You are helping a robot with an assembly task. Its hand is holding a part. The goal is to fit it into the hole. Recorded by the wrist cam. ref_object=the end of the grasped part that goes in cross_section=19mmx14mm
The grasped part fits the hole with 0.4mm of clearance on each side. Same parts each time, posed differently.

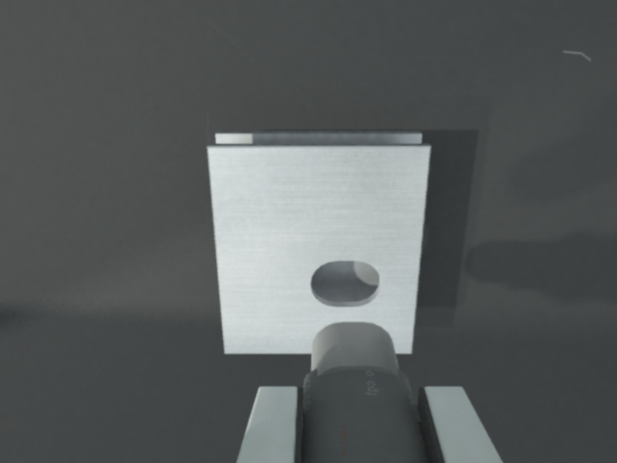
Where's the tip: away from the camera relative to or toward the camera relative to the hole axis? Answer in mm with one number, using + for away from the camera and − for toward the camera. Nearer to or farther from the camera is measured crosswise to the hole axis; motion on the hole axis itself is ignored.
0.0
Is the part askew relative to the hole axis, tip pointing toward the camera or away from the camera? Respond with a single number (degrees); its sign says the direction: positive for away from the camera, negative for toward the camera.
0.0
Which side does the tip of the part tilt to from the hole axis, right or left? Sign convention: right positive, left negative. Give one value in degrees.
0.0
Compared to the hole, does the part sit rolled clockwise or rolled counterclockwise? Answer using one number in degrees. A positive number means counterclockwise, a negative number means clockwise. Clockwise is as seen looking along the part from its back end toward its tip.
0.0
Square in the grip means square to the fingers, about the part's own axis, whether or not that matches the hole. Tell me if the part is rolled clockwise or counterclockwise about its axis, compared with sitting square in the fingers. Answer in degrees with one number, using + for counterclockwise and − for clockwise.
0.0
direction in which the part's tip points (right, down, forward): [0.00, -0.41, 0.91]

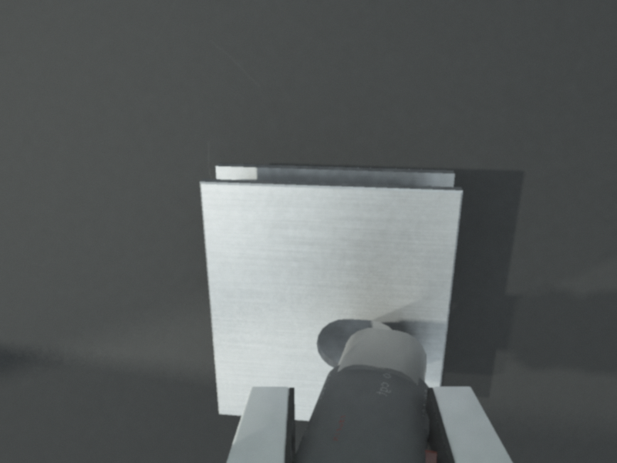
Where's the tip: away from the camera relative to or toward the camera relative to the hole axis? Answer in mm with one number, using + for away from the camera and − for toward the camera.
-0.1
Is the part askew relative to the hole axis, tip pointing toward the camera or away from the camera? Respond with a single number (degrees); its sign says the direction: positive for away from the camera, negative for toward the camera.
3.1
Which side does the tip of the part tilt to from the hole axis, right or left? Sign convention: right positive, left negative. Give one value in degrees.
8.4
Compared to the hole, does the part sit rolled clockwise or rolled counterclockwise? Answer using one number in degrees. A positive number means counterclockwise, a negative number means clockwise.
0.0
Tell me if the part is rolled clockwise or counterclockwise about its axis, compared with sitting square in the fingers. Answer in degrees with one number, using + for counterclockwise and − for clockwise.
-0.6
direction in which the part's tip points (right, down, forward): [0.25, -0.32, 0.91]

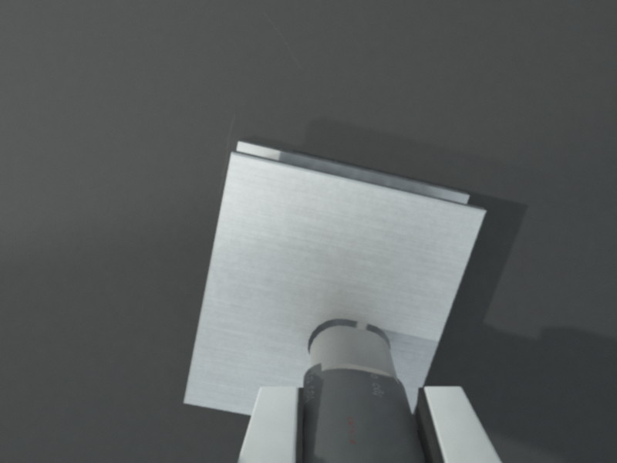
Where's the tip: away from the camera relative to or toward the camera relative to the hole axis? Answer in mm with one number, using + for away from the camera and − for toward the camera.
0.1
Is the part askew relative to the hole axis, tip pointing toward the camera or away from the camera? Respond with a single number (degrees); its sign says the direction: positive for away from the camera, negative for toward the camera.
-0.1
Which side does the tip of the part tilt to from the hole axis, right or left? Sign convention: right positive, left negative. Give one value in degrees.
0.4
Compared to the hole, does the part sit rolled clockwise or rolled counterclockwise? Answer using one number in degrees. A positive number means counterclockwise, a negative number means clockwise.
0.0
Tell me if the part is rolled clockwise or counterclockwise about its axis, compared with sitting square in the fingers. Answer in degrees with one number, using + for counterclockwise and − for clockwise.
-13.5
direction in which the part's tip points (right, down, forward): [-0.01, -0.34, 0.94]

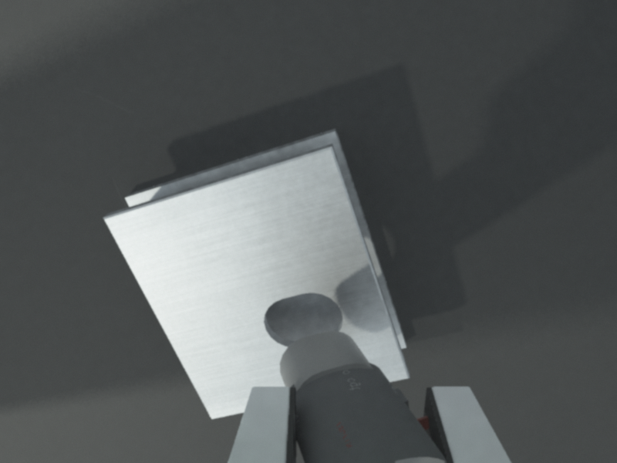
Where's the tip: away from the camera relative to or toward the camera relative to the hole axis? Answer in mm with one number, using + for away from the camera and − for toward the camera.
3.6
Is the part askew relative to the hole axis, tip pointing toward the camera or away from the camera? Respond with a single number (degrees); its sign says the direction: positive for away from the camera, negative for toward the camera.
11.8
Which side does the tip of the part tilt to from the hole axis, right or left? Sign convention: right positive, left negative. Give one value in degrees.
-18.1
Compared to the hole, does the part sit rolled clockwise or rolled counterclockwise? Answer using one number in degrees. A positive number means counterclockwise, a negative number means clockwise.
-11.0
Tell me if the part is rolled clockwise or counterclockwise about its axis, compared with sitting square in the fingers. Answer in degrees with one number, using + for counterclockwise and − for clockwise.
8.9
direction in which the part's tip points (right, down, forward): [-0.25, -0.27, 0.93]

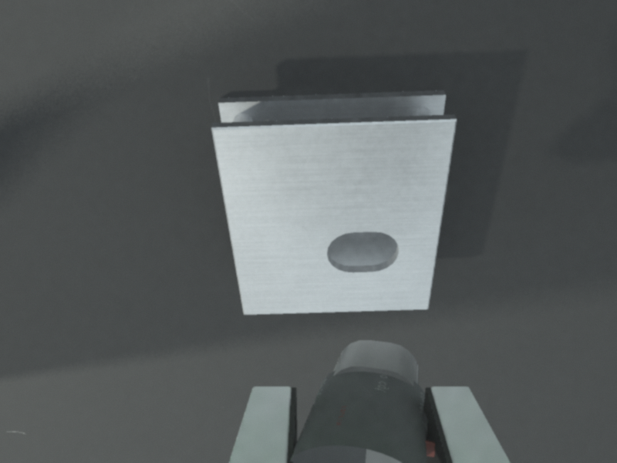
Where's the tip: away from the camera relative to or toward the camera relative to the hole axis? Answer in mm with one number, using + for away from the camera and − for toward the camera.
6.7
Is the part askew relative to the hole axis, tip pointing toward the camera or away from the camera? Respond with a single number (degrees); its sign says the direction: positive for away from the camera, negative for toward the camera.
31.2
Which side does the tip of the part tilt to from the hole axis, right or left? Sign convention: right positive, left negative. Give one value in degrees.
7.6
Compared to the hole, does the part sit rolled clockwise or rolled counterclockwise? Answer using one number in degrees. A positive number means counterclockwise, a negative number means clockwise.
-2.0
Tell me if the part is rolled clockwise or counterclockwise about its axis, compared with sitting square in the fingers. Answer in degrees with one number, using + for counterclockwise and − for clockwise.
-3.0
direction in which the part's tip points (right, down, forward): [0.20, -0.16, 0.97]

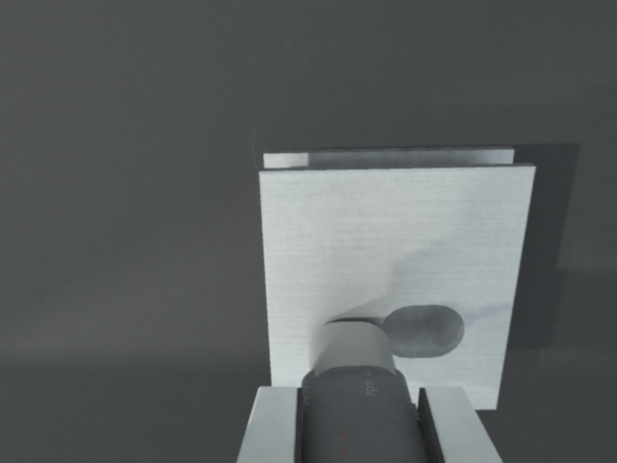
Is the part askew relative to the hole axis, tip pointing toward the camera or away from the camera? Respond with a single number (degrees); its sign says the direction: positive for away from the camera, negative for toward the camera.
-0.3
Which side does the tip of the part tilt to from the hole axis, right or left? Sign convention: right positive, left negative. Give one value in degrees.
-0.9
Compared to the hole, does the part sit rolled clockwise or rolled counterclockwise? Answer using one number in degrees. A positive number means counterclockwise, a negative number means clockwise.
-0.8
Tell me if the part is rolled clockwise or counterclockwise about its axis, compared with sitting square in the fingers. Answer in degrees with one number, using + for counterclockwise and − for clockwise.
0.0
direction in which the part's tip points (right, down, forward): [-0.03, -0.42, 0.91]

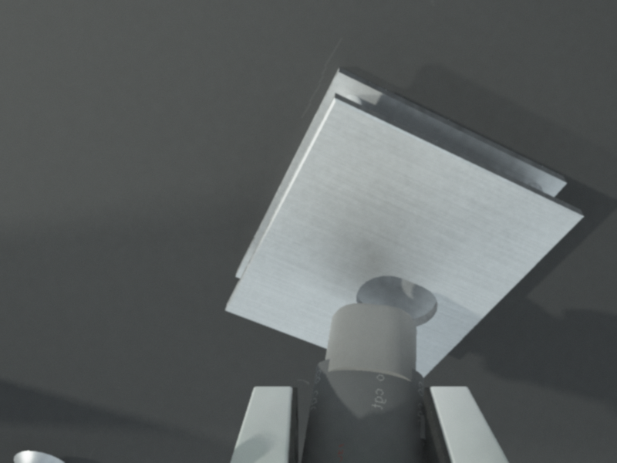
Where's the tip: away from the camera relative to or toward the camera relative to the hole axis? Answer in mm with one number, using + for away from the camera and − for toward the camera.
-2.8
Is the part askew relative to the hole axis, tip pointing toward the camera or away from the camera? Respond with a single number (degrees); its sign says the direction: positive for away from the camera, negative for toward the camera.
-6.8
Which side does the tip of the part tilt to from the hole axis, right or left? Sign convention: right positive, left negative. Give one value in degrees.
3.6
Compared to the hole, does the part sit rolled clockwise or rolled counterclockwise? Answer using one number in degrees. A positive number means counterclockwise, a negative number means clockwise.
25.1
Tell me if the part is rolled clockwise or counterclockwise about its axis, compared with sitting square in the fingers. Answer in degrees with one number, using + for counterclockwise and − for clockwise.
1.5
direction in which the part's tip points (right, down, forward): [0.15, -0.70, 0.70]

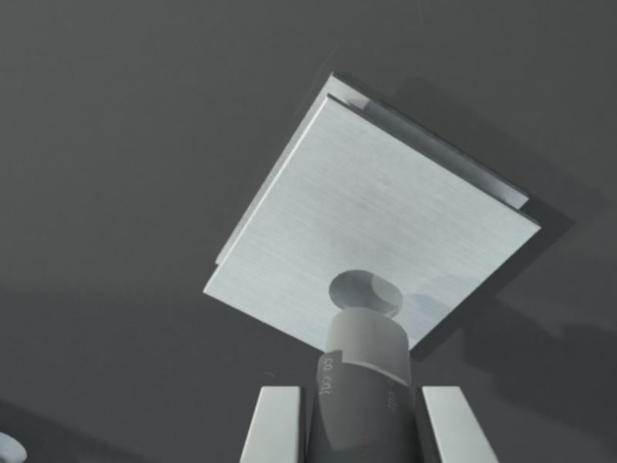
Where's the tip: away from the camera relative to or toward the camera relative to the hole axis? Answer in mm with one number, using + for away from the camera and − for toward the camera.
-2.7
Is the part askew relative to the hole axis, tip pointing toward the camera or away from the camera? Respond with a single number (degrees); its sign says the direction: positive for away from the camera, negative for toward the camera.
0.0
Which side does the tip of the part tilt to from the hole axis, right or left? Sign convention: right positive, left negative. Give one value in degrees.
0.0
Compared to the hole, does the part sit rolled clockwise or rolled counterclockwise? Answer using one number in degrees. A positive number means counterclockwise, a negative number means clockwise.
1.1
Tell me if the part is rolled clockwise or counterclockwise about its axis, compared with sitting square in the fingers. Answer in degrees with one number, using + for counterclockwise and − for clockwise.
-29.3
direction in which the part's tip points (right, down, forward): [0.11, -0.57, 0.82]
